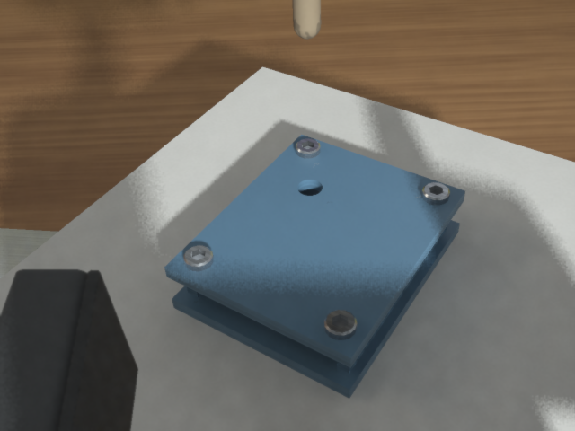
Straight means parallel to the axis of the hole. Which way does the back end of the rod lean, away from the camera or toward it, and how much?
Away from the camera, 8.0 degrees.
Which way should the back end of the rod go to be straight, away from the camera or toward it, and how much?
Toward the camera, 8.0 degrees.
